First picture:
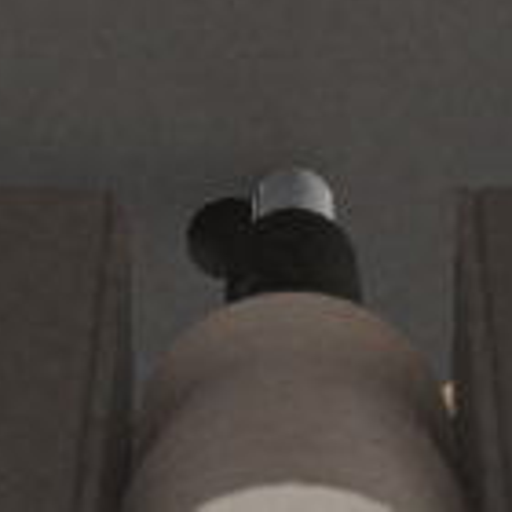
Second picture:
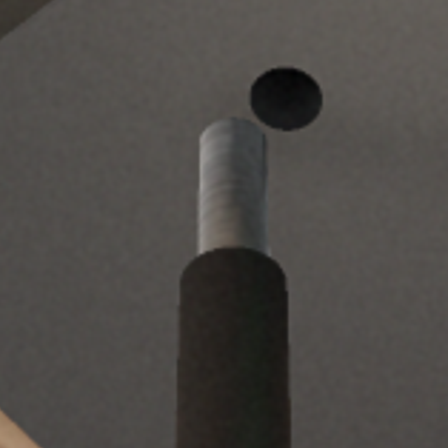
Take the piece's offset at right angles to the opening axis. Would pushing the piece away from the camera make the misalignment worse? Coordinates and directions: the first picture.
No

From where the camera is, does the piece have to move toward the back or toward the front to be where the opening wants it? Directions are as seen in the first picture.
back

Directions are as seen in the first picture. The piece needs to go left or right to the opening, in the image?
Left

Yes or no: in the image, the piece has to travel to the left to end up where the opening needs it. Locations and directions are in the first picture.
Yes

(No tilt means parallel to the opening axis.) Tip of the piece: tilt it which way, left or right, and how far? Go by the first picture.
3° to the left

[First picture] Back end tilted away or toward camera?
toward

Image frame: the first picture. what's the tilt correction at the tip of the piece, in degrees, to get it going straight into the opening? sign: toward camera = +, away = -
+11°

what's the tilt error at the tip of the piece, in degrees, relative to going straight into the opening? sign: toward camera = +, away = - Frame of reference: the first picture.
-11°
